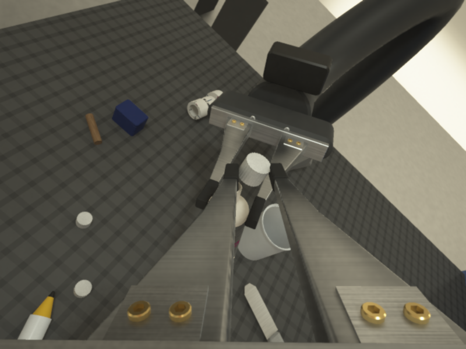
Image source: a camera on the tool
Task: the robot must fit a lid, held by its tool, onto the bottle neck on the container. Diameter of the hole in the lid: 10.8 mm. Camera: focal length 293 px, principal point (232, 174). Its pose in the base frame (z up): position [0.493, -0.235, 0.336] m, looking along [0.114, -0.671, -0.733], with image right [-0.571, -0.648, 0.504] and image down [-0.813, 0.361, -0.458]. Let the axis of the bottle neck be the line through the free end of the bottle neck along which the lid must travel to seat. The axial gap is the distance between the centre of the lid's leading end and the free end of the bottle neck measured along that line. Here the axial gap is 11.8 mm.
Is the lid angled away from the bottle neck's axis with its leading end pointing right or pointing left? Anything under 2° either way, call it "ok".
left
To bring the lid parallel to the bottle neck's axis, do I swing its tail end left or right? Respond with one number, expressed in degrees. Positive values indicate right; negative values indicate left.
-15
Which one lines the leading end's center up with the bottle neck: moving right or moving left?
left
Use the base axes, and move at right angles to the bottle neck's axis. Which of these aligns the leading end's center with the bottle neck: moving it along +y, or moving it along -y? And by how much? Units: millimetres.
+y, 3.0 mm
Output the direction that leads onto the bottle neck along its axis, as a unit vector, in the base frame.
[-0.41, -0.08, -0.91]
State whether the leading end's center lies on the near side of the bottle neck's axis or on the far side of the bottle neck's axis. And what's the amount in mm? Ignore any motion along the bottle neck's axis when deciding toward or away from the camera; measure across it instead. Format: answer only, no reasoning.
near side, 0.9 mm
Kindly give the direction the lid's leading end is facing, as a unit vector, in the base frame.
[-0.19, 0.03, -0.98]
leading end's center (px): (249, 175)
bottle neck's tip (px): (233, 186)
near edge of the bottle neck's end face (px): (231, 192)
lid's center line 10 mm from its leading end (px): (257, 164)
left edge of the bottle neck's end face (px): (225, 183)
